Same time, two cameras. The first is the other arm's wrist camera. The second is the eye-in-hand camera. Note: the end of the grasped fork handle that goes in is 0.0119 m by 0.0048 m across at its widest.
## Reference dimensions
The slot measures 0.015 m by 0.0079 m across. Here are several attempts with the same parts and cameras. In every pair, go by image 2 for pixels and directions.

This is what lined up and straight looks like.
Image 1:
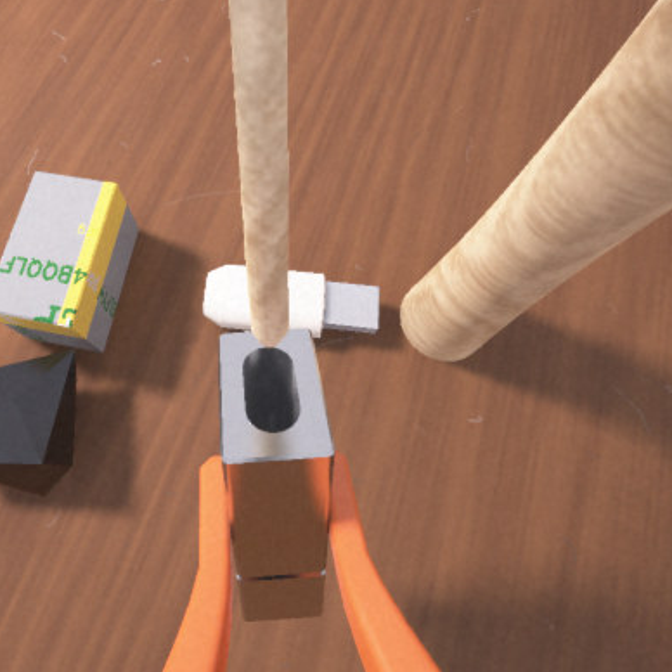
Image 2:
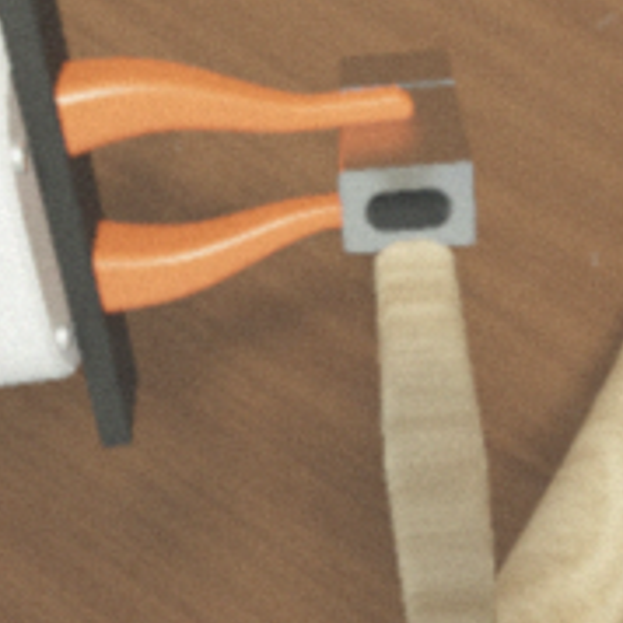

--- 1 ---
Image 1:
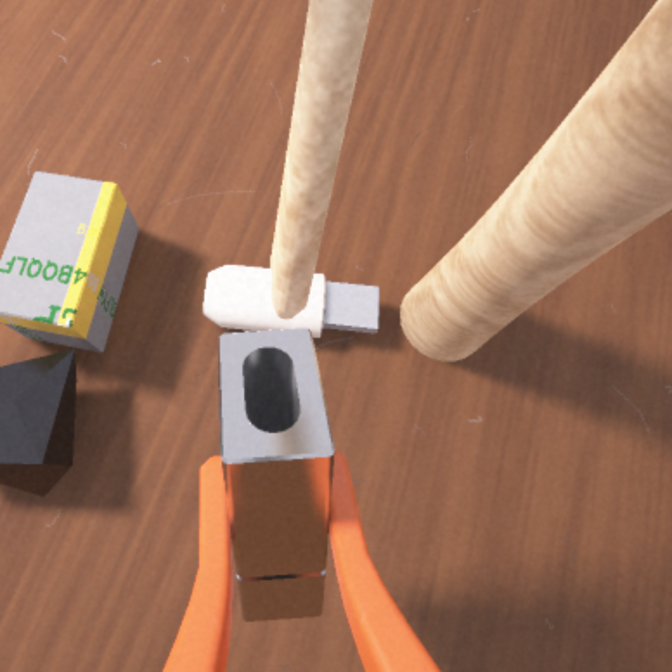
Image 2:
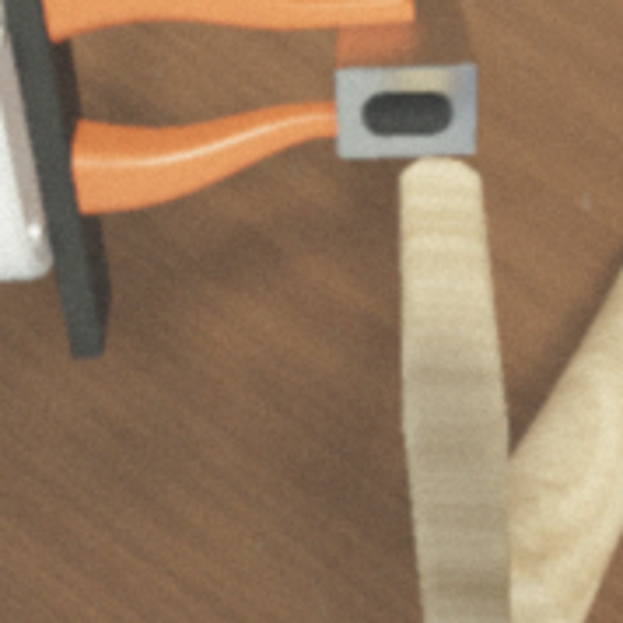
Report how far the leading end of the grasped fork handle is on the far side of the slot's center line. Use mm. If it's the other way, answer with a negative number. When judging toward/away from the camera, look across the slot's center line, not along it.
+3

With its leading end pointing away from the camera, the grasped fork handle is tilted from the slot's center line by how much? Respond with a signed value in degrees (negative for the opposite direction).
-7

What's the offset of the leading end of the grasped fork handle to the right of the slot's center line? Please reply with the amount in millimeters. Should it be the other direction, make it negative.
+4

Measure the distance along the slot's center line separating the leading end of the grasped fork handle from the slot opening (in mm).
14 mm

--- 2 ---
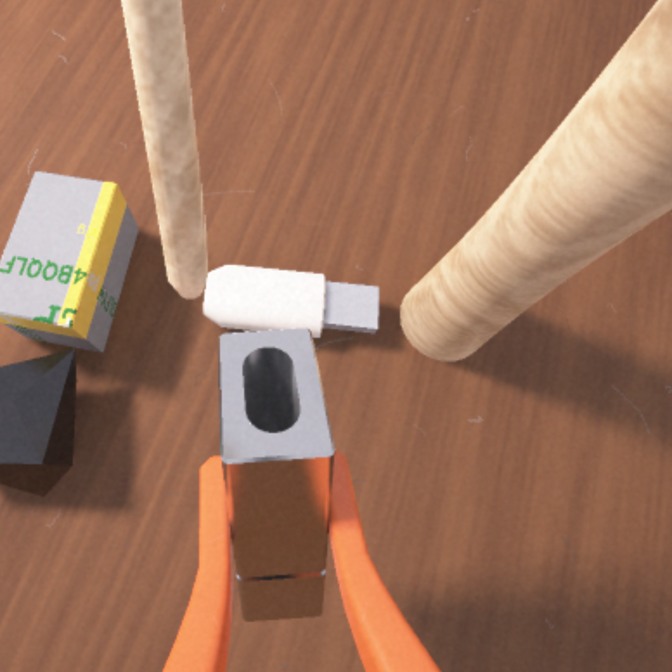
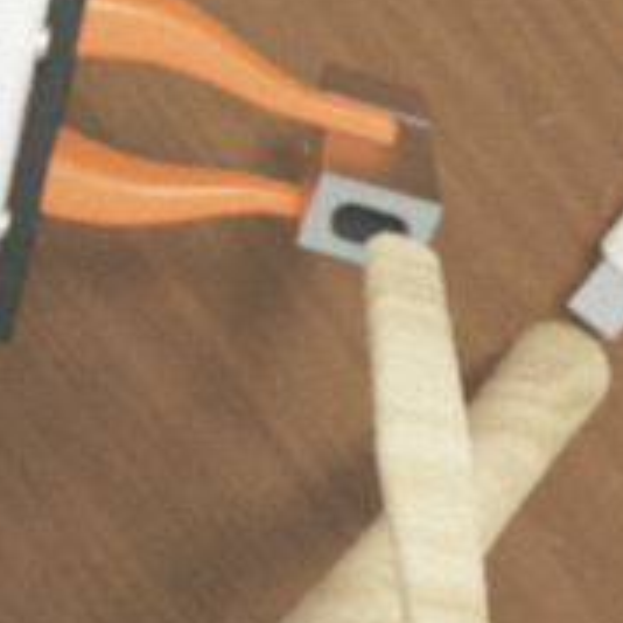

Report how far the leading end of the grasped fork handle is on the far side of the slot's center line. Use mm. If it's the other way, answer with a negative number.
-8

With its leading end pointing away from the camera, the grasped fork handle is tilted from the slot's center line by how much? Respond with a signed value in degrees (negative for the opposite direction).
-1

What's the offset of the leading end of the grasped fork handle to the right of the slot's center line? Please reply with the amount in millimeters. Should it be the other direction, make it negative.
+5

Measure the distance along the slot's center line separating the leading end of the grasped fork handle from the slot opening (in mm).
22 mm
